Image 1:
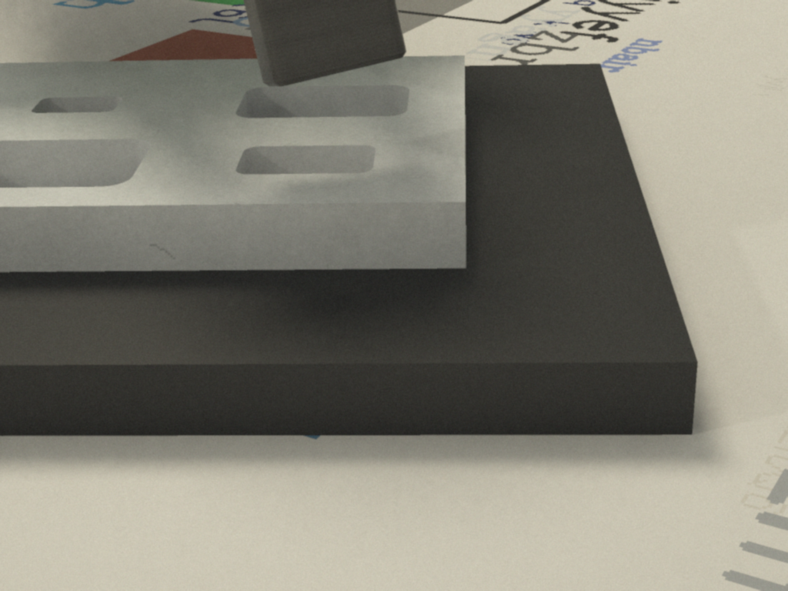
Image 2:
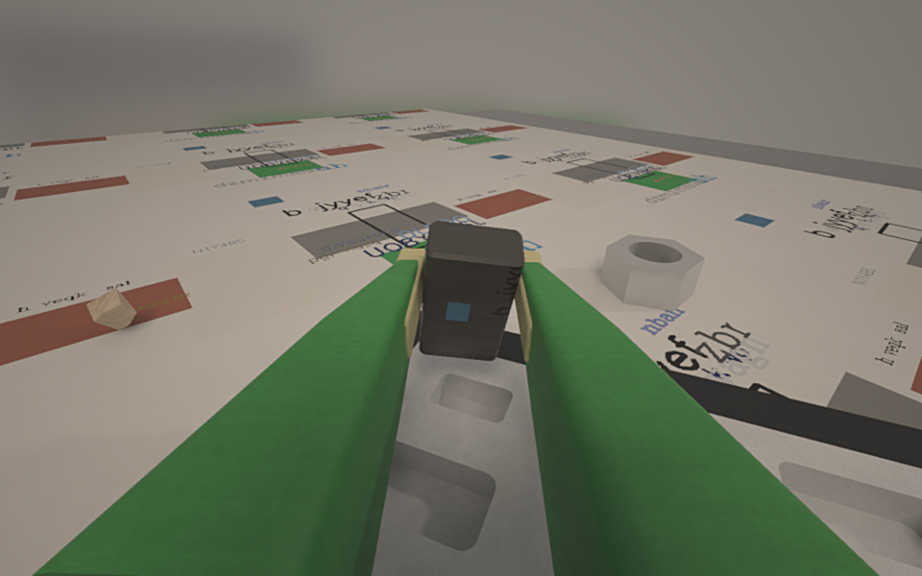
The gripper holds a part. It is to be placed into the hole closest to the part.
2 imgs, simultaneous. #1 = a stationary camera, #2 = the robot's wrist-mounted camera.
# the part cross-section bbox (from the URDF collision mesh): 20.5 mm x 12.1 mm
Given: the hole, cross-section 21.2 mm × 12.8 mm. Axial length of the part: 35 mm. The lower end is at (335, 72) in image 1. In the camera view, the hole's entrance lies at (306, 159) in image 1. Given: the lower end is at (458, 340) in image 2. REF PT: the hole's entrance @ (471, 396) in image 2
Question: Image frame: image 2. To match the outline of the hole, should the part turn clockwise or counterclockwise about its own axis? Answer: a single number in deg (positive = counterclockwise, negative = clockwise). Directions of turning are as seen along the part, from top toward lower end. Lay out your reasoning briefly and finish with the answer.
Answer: Across its lower end, its midline runs from (423, 337) to (493, 344)
Matched to the hole, that would run from (426, 327) to (491, 354)
So it's rolled about 21° counterclockwise
Answer: -21
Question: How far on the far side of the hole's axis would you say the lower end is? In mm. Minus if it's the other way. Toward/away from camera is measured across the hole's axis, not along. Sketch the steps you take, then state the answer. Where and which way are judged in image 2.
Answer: Image 2: lower end at (458, 340), hole at (471, 396)
Image 1: lower end at (335, 72), hole at (306, 159)
Let g be the gap along the axis, d the offset away from image 2's camera, and s the offset to the right in image 2
s ≈ -3.8 mm
In image 2 it looks 14.3 mm out along the axis: 0.71 g + 0.7 d + 0.02 s = 14.3
In image 1 it looks 12.7 mm out along the axis: 0.94 g - 0.33 d - 0.08 s = 12.7
Solving: g = 15.0 mm, d = 5.3 mm
Answer: 5.3
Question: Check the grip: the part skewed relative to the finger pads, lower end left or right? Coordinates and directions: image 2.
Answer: left
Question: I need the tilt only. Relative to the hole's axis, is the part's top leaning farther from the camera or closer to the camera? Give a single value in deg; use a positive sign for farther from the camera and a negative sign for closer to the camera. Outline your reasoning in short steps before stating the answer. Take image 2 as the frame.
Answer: If it were straight, the part would be seen about 53° from end-on
It's seen about 38° from end-on
Its top leans 53 - 38 = 15° closer to the camera, so its lower end points farther from the camera
Answer: -15
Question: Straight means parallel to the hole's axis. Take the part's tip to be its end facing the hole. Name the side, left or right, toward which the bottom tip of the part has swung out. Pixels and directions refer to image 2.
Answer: left
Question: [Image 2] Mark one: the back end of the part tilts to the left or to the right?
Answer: right
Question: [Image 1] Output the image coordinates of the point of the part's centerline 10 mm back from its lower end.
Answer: (320, 4)
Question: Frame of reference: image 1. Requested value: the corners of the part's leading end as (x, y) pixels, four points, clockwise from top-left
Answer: (267, 86), (385, 58), (404, 57), (281, 86)
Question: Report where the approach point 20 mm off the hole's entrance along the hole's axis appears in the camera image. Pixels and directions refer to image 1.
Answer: (299, 33)
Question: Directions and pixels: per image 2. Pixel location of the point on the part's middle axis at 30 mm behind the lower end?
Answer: (473, 257)
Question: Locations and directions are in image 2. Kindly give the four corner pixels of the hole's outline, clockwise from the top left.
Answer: (445, 372), (514, 391), (501, 424), (426, 401)
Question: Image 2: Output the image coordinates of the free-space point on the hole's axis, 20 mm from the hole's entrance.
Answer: (473, 338)
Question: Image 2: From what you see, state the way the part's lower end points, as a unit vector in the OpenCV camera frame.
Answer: [-0.11, 0.70, 0.71]
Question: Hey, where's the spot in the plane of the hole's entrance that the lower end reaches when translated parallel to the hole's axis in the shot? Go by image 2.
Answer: (458, 382)
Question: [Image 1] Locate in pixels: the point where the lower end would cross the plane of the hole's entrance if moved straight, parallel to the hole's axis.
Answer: (339, 166)
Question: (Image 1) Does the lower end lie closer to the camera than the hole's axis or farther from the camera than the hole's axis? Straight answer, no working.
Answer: closer
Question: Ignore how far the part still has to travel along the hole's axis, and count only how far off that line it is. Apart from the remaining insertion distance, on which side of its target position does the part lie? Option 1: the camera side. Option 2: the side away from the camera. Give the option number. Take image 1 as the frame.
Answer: 1
